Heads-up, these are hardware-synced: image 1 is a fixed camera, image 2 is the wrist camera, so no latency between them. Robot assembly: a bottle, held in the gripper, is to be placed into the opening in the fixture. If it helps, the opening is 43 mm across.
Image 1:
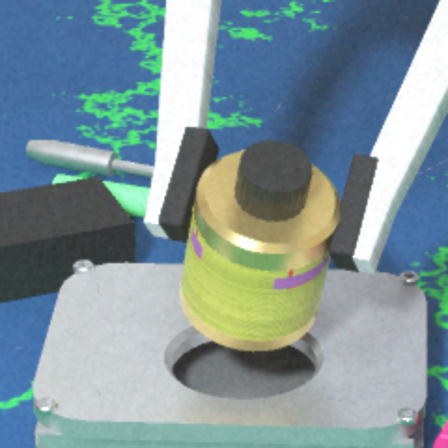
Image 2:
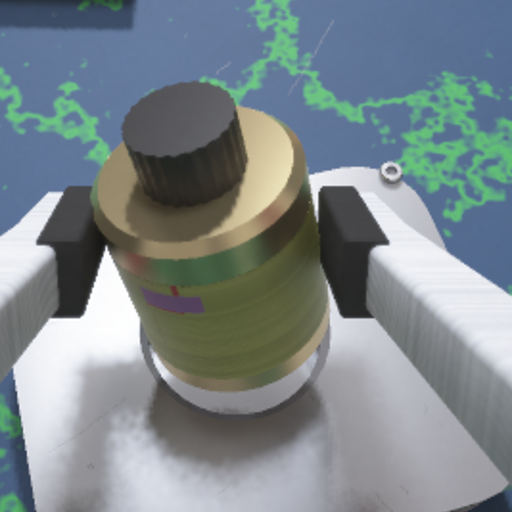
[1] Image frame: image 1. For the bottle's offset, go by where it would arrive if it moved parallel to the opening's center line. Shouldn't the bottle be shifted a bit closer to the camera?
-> Yes

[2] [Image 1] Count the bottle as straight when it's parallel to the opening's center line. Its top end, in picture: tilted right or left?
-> right

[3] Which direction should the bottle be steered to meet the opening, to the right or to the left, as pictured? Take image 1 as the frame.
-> It should be steered to the left.

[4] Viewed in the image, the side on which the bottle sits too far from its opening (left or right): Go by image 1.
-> Right

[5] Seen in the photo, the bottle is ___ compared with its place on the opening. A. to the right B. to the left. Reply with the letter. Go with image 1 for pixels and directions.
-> A

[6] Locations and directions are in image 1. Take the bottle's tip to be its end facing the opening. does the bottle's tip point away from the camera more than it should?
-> yes

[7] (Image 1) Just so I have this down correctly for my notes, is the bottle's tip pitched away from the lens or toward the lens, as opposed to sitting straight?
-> Away

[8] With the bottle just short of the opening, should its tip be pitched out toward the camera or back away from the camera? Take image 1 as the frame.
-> Out toward the camera
